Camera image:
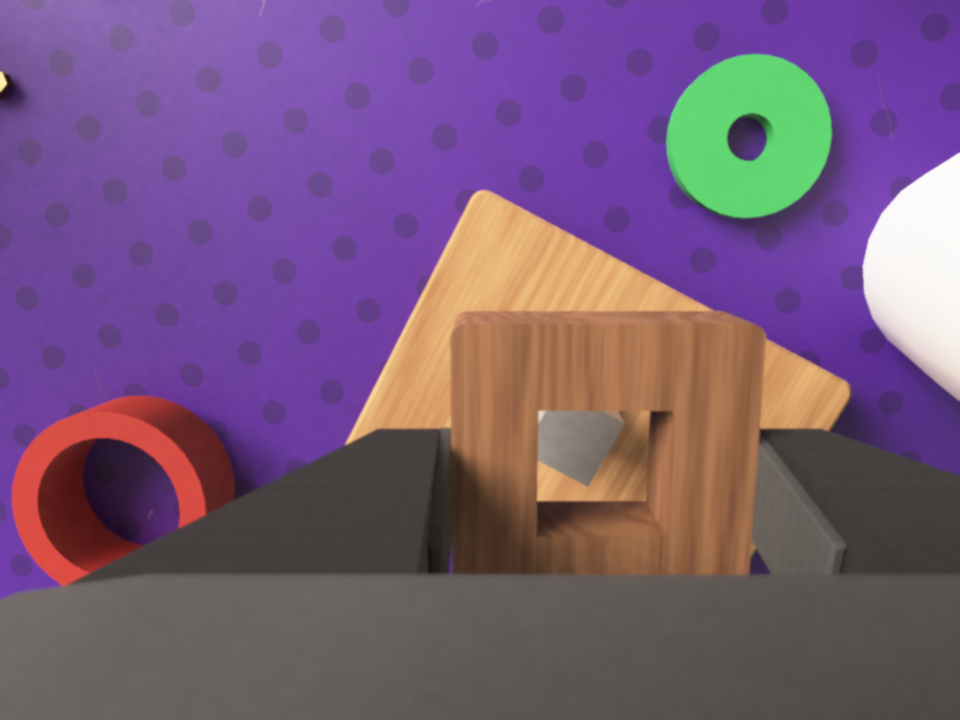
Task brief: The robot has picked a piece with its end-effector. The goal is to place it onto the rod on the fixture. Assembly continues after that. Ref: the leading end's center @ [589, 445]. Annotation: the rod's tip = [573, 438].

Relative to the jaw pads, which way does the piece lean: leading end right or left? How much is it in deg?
0°

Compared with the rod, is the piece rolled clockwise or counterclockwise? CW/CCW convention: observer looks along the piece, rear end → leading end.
Counterclockwise

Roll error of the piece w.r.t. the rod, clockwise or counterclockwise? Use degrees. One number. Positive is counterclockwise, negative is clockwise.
28

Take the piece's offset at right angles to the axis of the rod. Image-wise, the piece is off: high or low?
High

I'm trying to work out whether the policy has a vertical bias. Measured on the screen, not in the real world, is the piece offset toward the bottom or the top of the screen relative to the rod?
Top

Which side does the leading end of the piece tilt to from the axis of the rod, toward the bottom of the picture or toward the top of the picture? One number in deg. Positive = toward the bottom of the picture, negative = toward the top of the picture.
-2

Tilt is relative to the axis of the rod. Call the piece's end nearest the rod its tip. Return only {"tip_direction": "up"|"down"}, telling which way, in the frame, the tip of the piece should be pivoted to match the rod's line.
{"tip_direction": "down"}
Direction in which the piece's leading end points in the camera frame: [0.00, -0.19, 0.98]
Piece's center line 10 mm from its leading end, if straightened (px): [597, 467]
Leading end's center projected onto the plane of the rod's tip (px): [581, 422]
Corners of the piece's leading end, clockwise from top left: [453, 310], [733, 310], [717, 570], [455, 570]
